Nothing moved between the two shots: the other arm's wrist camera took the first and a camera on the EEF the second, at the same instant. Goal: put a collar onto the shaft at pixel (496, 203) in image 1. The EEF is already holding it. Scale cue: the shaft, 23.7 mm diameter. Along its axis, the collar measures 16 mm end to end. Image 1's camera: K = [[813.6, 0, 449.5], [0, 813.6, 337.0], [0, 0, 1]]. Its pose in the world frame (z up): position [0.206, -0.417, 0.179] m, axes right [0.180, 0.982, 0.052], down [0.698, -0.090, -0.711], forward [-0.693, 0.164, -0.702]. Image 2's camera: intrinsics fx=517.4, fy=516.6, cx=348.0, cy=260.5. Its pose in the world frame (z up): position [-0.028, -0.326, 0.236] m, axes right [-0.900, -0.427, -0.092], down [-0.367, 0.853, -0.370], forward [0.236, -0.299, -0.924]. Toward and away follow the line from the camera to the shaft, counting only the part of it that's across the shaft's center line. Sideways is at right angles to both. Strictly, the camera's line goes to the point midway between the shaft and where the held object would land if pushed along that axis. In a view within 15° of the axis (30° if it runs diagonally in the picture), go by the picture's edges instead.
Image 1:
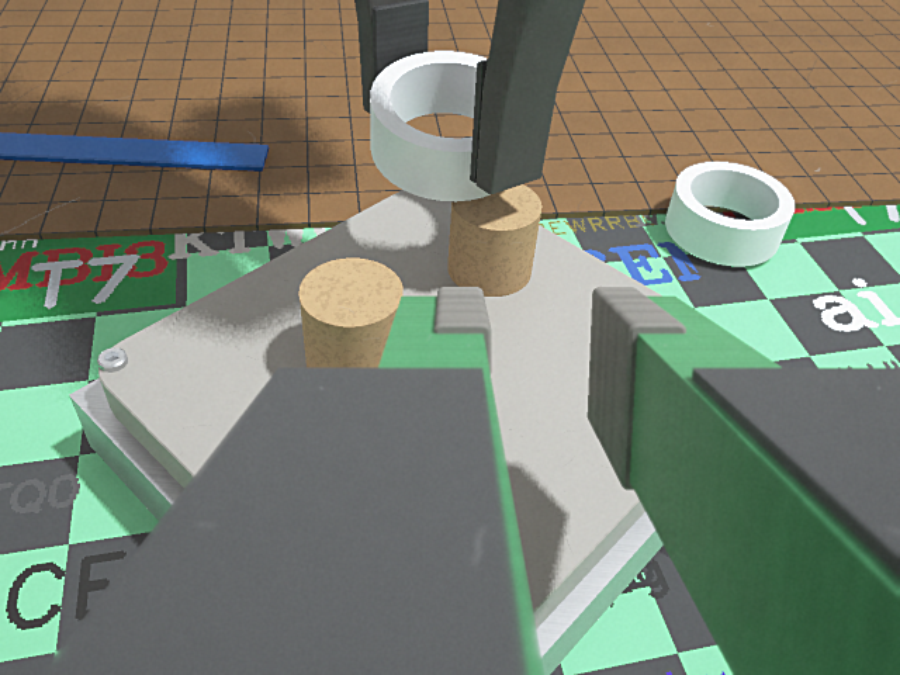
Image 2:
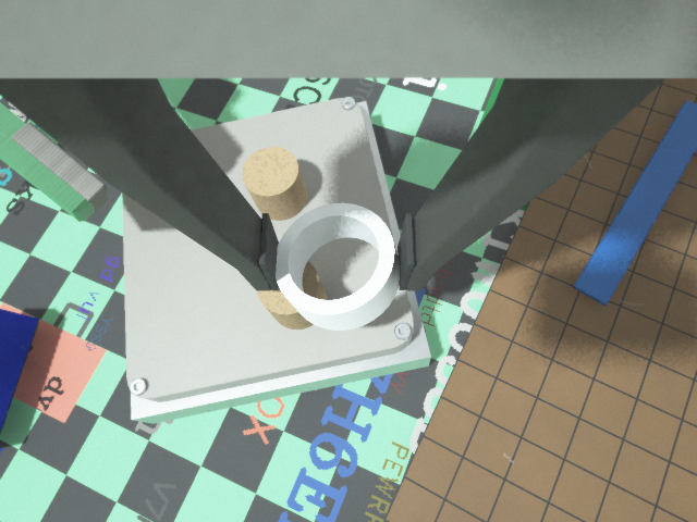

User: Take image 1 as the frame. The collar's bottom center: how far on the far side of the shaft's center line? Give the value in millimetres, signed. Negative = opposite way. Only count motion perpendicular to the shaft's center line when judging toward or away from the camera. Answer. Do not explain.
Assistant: +16
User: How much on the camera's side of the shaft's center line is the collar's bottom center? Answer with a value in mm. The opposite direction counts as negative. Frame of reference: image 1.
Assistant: -16
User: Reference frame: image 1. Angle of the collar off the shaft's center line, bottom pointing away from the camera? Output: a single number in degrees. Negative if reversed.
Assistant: +8
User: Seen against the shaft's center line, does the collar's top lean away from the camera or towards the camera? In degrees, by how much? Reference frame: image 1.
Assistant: 8 degrees towards
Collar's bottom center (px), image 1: (447, 149)
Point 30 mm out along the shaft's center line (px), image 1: (508, 98)
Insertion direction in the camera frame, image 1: [-0.05, 0.71, 0.70]
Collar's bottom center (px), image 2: (343, 275)
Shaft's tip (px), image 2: (287, 284)
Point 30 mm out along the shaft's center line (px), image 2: (269, 253)
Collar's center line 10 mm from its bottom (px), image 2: (337, 264)
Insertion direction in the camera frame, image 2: [0.09, 0.37, 0.92]
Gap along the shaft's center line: 5 mm
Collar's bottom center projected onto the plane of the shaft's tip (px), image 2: (345, 280)
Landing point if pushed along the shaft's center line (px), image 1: (446, 164)
